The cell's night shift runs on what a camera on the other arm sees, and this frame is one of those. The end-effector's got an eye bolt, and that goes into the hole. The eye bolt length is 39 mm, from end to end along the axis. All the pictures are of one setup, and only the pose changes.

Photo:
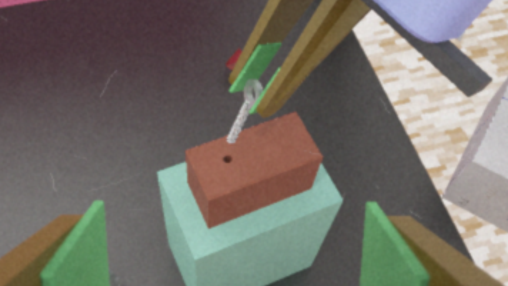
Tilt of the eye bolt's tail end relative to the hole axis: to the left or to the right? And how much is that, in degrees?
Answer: Right, 14°

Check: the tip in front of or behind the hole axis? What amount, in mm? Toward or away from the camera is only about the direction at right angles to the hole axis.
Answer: In front, 2.9 mm

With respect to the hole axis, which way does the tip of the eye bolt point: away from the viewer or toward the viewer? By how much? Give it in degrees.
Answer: Toward, 7°

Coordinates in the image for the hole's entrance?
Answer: [227, 158]

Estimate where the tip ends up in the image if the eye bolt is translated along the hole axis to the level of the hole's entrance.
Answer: [229, 163]

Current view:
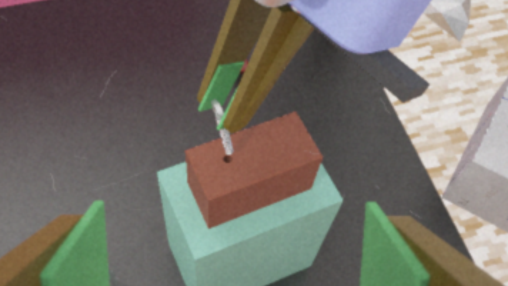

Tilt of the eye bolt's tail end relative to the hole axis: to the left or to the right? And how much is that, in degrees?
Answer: Left, 10°

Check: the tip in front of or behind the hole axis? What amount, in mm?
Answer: Behind, 0.8 mm

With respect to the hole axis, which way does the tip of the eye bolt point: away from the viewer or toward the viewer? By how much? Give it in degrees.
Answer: Toward, 1°

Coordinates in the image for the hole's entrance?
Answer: [227, 158]

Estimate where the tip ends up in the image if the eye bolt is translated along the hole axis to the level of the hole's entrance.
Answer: [229, 157]

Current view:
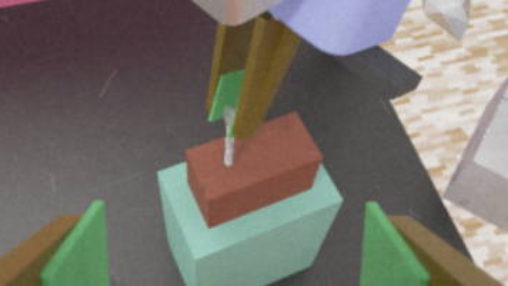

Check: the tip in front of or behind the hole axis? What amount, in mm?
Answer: In front, 2.9 mm

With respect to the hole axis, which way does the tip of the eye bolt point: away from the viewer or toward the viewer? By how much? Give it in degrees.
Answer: Toward, 7°

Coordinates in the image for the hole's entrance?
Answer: [227, 158]

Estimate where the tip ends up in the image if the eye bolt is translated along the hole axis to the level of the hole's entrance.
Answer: [228, 163]

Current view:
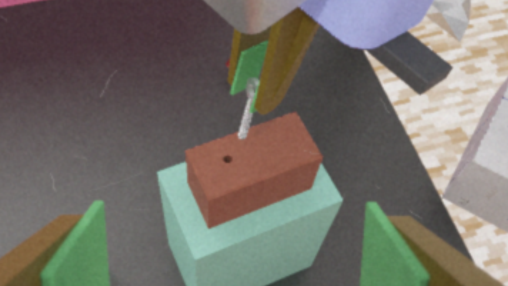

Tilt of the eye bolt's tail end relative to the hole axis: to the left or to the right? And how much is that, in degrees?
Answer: Right, 6°

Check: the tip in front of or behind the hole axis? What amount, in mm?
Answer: Behind, 6.2 mm

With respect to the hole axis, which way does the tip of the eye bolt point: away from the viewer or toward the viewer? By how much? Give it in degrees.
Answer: Toward, 6°

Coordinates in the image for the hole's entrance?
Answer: [227, 158]

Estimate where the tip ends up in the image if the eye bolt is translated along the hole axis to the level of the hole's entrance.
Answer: [240, 149]

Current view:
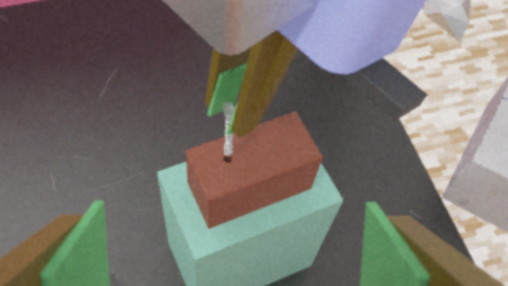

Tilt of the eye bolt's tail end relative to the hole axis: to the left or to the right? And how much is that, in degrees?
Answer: 0°

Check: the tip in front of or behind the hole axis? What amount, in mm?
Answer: 0.0 mm

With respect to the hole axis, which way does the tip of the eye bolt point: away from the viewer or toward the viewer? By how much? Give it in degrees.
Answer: 0°

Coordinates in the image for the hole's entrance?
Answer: [227, 158]

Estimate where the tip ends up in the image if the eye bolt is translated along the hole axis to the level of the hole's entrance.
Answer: [227, 158]

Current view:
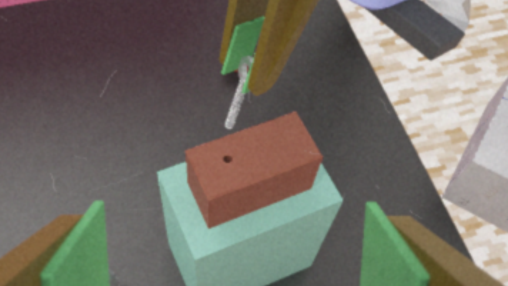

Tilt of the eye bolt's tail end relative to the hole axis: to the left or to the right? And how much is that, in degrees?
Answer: Right, 12°

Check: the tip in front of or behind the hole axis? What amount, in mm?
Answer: Behind, 1.5 mm

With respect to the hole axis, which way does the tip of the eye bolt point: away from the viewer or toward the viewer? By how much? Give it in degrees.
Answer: Toward, 13°

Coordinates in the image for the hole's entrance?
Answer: [227, 158]

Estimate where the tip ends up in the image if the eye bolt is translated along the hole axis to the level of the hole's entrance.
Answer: [227, 156]

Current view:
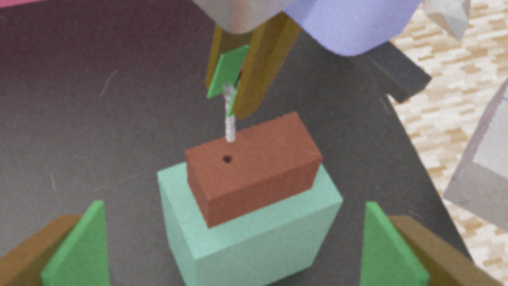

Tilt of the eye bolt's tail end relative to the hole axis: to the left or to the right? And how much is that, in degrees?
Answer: Left, 2°

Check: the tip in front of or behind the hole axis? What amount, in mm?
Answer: Behind, 4.2 mm

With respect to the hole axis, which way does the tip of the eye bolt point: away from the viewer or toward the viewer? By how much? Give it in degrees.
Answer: Toward, 3°

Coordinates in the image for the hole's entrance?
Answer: [227, 158]

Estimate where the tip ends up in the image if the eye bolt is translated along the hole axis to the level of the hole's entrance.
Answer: [229, 151]
